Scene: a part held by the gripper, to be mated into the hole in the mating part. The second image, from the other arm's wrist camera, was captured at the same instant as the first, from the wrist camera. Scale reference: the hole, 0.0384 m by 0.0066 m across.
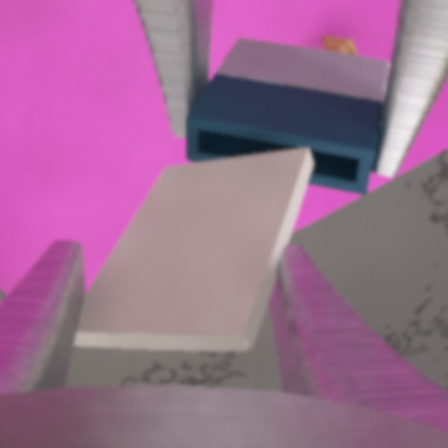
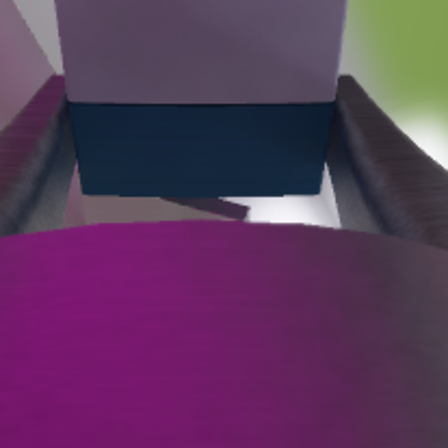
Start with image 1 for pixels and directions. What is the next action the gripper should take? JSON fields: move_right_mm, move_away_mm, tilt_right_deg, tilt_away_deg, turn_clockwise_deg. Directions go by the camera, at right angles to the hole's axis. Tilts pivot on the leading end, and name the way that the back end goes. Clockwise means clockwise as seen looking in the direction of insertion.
{"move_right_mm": 7.6, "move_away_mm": -2.9, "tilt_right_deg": 0, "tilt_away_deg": 0, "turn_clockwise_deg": 21}

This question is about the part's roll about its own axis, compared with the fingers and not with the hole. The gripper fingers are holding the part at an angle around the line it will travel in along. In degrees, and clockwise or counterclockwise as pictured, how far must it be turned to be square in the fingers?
23 degrees, clockwise

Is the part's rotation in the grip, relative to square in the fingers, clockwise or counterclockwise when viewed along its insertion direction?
Counterclockwise

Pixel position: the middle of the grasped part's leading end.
[236, 164]

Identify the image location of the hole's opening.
[275, 156]

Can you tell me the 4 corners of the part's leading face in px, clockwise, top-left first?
[165, 166], [308, 146], [313, 163], [171, 180]

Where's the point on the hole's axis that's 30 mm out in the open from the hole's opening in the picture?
[241, 240]

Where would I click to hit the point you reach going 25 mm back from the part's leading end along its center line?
[202, 234]

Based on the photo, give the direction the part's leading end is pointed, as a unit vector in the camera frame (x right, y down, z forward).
[0.35, -0.54, 0.77]

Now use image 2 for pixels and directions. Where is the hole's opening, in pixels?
[201, 174]

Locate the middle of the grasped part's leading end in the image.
[160, 189]

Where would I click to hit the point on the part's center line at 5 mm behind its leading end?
[161, 206]

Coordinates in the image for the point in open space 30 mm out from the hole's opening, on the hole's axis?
[201, 266]

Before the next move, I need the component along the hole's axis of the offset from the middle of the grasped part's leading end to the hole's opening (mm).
5.1 mm

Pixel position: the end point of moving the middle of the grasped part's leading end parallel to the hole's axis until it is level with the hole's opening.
[159, 172]

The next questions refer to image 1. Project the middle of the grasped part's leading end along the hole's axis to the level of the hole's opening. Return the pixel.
[242, 152]

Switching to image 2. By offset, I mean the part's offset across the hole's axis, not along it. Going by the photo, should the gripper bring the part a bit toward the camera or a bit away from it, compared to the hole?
A bit toward the camera, 1.0 mm.
